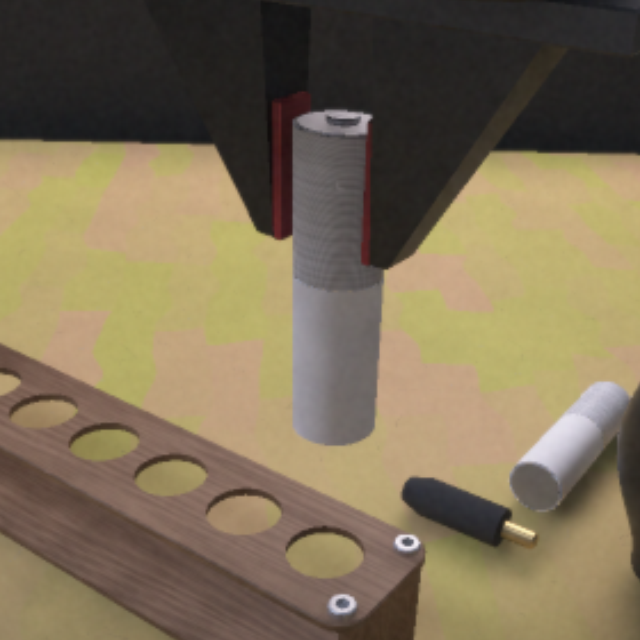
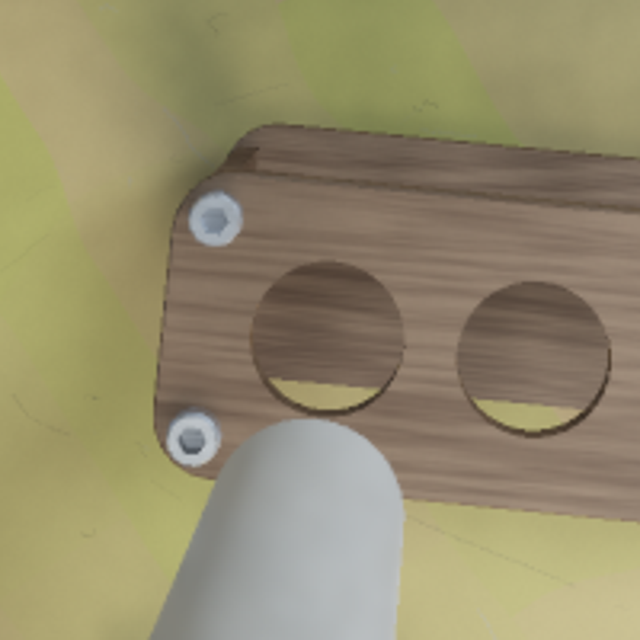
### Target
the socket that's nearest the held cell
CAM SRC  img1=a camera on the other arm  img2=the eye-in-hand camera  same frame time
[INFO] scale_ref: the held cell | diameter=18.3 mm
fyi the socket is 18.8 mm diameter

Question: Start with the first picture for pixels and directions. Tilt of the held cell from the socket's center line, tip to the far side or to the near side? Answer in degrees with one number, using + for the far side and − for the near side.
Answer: 0
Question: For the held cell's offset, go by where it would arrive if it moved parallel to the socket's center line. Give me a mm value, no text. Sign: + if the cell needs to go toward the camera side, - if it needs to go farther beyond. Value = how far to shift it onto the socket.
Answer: 5.0
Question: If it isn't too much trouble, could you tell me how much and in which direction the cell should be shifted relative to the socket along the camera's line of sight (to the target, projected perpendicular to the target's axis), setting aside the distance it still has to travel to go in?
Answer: 5.0 mm toward the camera
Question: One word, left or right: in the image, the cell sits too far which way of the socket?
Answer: right
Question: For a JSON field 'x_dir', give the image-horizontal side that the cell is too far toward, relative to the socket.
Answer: right
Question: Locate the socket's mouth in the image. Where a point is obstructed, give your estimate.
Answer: [325, 551]
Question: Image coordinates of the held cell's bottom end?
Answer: [333, 424]
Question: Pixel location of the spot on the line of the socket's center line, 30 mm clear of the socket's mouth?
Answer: [327, 445]
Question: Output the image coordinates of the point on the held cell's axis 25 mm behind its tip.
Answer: [336, 321]
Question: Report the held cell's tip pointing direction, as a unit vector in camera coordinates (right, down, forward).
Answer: [-0.06, 0.84, 0.54]
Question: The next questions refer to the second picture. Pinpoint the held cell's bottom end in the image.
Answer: [306, 515]
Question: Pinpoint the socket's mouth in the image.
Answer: [327, 339]
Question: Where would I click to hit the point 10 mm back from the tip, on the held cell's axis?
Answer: [292, 575]
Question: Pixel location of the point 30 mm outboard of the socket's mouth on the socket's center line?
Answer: [293, 451]
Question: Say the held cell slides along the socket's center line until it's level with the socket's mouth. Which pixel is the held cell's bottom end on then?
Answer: [340, 380]
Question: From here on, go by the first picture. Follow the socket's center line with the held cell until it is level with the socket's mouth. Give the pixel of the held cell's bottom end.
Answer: [330, 537]
